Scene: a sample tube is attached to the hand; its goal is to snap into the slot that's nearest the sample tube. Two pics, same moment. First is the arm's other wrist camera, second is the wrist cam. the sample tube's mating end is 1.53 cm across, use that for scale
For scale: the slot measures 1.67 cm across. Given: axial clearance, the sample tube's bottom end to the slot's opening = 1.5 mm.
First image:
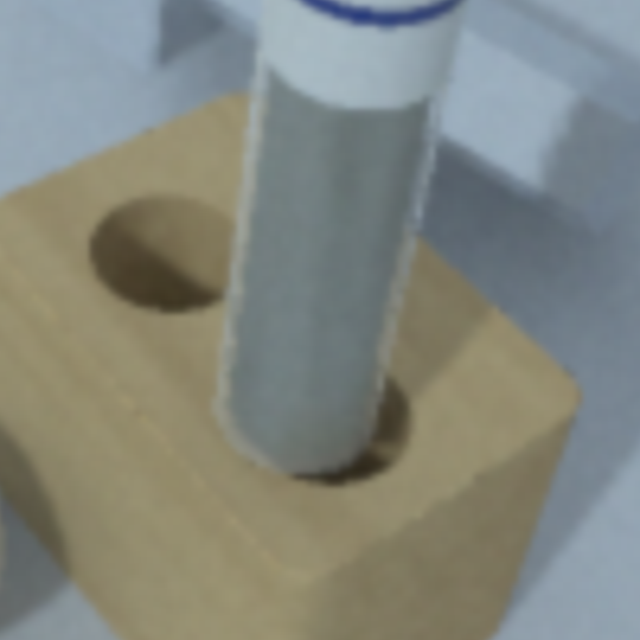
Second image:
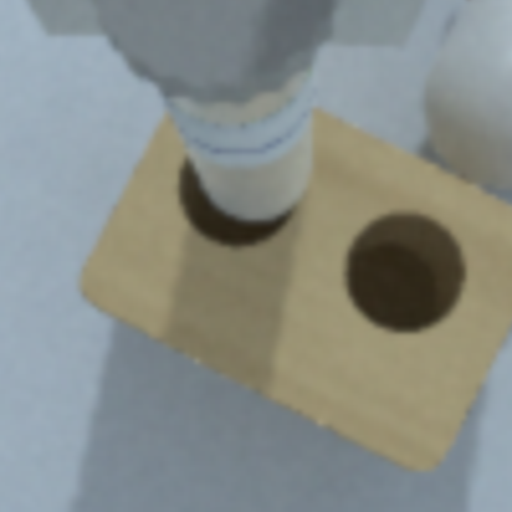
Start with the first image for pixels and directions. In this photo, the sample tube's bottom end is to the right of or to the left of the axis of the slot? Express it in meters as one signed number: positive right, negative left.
-0.0031
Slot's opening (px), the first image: [327, 415]
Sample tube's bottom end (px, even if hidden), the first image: [294, 416]
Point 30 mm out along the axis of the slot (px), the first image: [368, 201]
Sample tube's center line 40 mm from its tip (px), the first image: [345, 112]
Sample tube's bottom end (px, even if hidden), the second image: [255, 166]
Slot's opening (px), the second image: [238, 187]
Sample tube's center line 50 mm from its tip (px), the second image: [240, 90]
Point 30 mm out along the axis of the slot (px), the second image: [226, 151]
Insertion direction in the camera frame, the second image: [0.07, 0.13, 0.99]
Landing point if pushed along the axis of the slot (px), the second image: [256, 167]
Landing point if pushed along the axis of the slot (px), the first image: [292, 425]
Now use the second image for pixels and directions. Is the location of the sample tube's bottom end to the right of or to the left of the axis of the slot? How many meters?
Right, 0.0025 m
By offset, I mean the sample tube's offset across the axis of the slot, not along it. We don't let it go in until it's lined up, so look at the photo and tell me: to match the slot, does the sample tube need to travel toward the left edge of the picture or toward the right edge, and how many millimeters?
Toward the left edge, 2.5 mm
